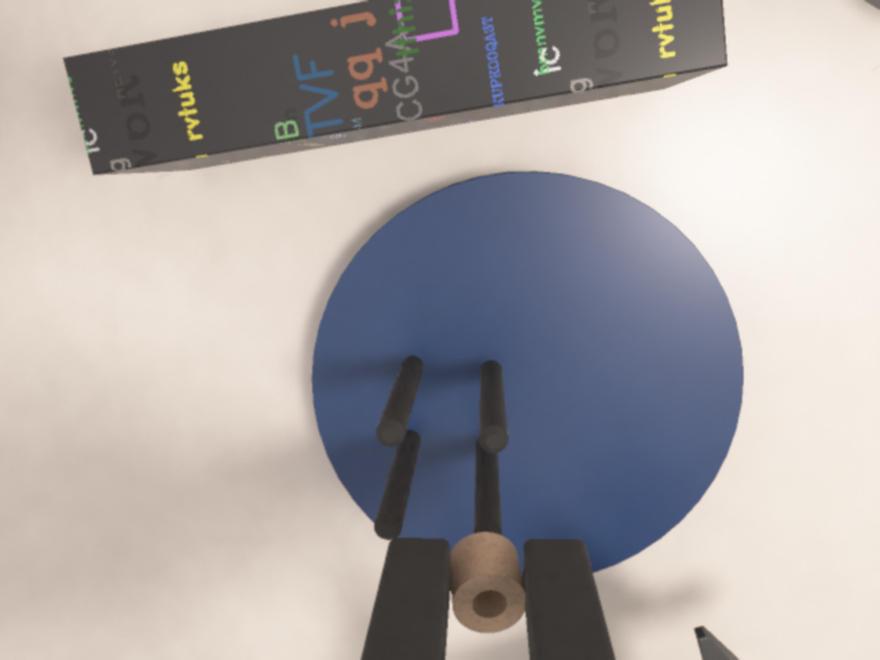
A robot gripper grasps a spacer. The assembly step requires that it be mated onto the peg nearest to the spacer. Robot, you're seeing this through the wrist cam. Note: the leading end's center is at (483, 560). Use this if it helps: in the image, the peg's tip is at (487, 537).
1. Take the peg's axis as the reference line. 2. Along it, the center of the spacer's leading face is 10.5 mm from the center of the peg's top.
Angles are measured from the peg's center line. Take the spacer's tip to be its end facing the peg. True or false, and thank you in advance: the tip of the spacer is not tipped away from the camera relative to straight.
True
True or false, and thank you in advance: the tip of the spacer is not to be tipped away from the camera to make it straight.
False
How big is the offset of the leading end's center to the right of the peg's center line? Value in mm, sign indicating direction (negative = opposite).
-1.1
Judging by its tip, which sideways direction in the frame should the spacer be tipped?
Right
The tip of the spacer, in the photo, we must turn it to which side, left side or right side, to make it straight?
right
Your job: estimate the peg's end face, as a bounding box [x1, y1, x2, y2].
[480, 530, 495, 544]
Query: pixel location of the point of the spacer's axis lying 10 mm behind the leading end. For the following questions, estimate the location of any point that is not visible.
(487, 590)
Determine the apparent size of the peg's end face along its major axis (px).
15
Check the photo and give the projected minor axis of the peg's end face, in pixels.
14
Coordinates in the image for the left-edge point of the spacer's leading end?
(449, 561)
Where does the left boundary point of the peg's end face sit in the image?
(480, 537)
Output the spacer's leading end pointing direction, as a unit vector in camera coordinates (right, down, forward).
[-0.04, -0.37, 0.93]
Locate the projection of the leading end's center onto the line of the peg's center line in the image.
(488, 560)
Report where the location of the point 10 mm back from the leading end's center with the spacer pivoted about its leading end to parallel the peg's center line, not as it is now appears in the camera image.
(483, 584)
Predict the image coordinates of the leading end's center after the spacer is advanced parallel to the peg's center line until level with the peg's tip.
(483, 537)
